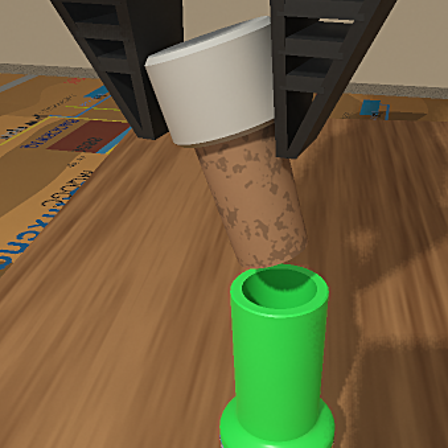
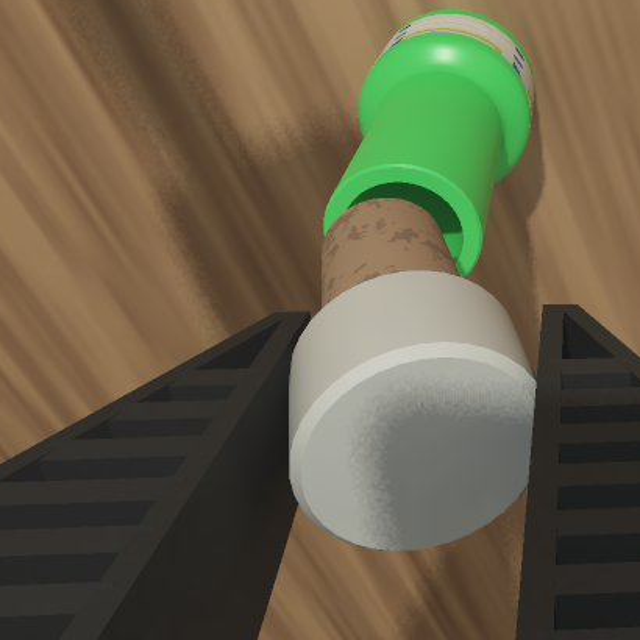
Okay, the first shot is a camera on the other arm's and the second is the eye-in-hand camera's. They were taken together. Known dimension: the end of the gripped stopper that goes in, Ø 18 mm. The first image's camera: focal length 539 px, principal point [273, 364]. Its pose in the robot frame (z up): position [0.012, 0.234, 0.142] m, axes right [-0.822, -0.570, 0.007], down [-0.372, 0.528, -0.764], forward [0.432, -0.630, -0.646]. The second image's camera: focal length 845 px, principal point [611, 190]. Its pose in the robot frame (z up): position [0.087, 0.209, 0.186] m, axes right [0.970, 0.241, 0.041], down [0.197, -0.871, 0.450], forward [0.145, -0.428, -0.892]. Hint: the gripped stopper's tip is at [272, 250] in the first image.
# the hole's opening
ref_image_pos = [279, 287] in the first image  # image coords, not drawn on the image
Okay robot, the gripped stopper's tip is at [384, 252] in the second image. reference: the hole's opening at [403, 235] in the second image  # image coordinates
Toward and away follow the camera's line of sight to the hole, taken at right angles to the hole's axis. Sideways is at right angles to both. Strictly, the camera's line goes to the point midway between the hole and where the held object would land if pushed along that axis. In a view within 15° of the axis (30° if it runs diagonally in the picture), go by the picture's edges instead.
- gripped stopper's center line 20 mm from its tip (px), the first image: [246, 163]
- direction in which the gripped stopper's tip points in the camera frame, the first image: [0.27, 0.78, 0.56]
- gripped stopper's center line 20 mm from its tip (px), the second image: [400, 328]
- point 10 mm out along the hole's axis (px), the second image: [390, 269]
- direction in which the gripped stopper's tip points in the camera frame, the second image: [-0.33, -0.40, 0.86]
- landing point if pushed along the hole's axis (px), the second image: [400, 209]
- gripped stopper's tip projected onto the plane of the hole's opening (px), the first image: [272, 297]
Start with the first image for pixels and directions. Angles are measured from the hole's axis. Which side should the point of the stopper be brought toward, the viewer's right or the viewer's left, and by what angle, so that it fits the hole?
The viewer's left, 16°
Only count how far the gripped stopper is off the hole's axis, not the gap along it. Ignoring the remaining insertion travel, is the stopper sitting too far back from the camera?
No.
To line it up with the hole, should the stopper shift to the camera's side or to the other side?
the other side
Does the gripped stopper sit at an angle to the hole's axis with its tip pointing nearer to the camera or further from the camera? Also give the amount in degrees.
nearer, 4°
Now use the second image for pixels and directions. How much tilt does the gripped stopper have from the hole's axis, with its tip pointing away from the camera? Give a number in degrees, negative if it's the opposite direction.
9
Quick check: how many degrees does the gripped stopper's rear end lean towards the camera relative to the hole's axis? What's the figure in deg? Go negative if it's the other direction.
9
